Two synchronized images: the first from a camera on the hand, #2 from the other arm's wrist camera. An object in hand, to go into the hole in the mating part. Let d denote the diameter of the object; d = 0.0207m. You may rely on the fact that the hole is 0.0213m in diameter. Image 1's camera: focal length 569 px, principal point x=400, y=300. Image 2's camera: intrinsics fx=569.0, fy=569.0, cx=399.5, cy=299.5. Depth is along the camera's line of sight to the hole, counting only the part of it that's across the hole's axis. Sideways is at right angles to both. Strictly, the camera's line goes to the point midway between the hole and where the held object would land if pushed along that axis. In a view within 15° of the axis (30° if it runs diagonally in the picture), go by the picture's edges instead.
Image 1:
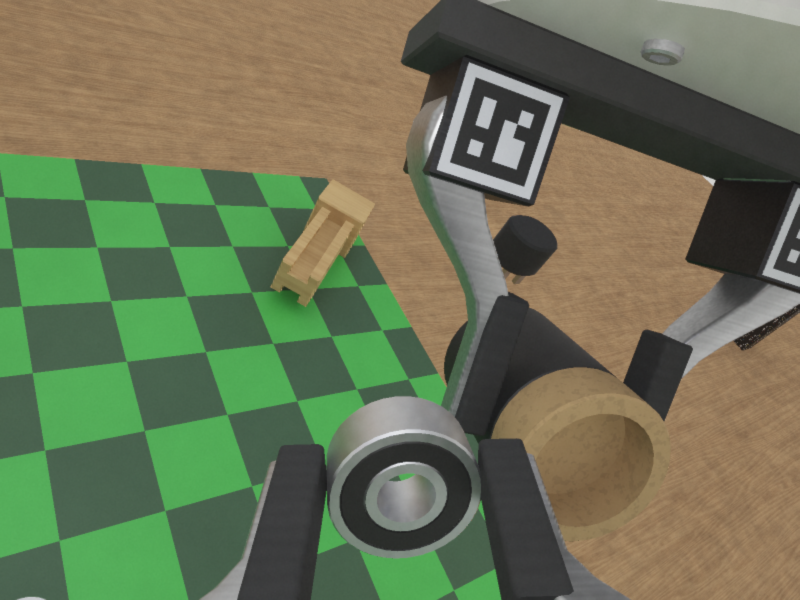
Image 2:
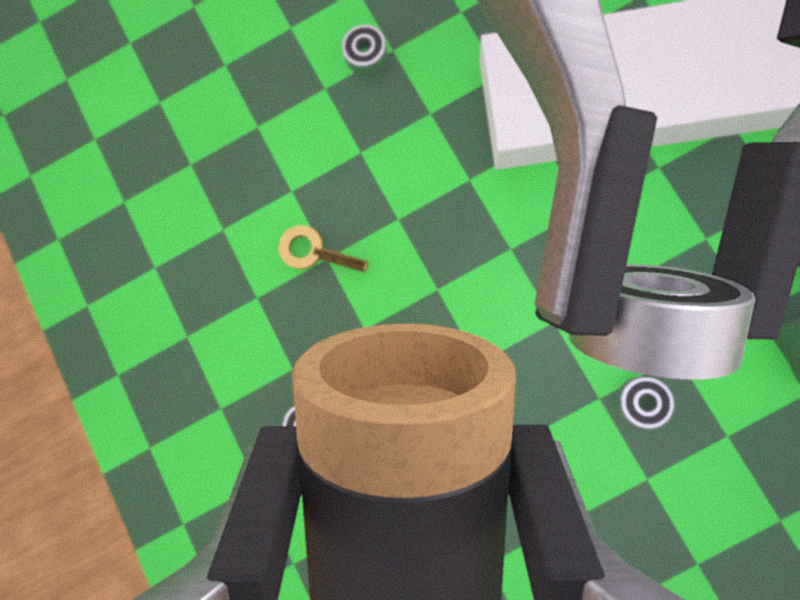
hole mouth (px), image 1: x=592, y=472
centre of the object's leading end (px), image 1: x=398, y=458
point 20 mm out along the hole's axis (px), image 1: x=670, y=567
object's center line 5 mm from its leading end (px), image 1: x=402, y=481
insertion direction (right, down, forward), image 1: [-0.18, -0.33, 0.93]
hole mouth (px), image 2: x=403, y=362
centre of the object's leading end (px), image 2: x=650, y=345
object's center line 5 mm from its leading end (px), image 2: x=656, y=309
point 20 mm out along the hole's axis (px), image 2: x=402, y=204
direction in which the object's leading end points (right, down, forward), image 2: [-0.02, 0.96, 0.29]
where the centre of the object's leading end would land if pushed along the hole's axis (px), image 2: x=649, y=350
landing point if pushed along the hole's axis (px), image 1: x=397, y=456
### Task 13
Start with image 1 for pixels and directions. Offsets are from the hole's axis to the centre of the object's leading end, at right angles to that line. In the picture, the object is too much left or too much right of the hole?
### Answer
Too much left
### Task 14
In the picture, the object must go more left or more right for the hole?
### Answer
More right
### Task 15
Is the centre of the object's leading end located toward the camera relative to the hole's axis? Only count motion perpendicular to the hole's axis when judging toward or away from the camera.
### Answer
yes
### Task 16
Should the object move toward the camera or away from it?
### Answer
away
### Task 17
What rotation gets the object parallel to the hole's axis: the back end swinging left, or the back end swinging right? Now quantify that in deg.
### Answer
3° right
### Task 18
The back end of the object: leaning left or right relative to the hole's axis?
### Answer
left
